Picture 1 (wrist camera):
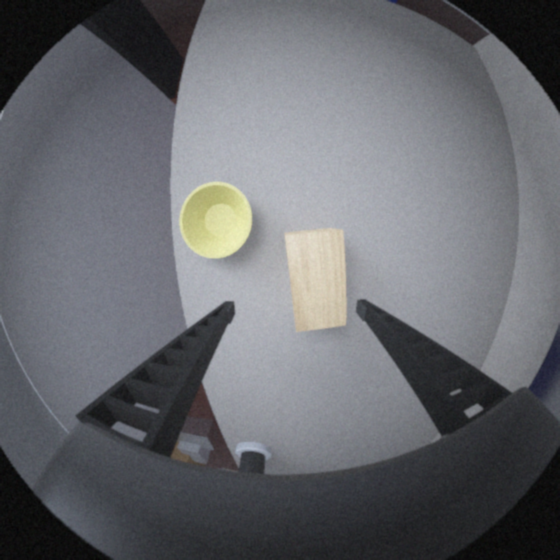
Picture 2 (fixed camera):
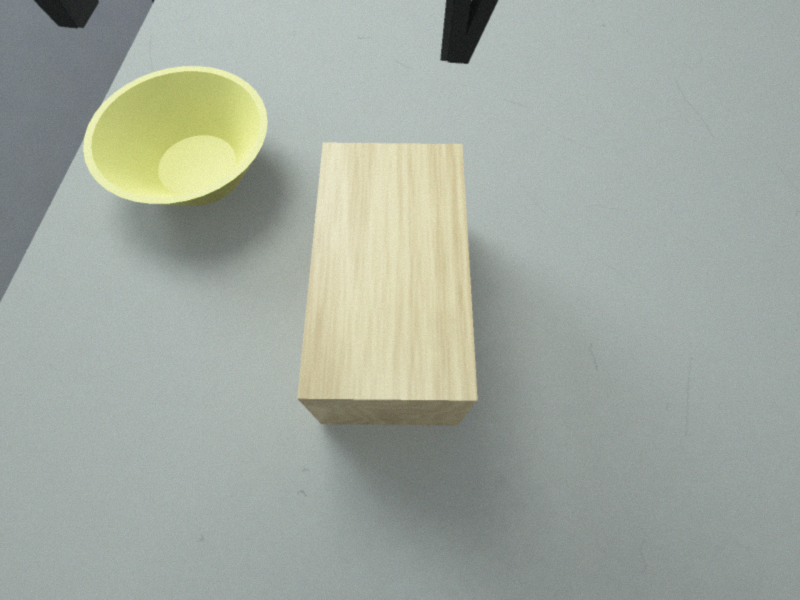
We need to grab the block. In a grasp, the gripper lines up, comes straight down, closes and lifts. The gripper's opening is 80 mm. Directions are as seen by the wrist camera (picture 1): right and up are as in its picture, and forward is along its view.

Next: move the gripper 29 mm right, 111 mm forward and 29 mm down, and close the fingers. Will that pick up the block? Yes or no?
Yes

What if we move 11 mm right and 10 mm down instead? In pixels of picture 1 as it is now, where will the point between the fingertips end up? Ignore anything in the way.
(313, 322)

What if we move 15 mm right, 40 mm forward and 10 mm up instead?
(311, 288)

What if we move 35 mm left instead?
(242, 307)

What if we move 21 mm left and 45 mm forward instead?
(267, 300)
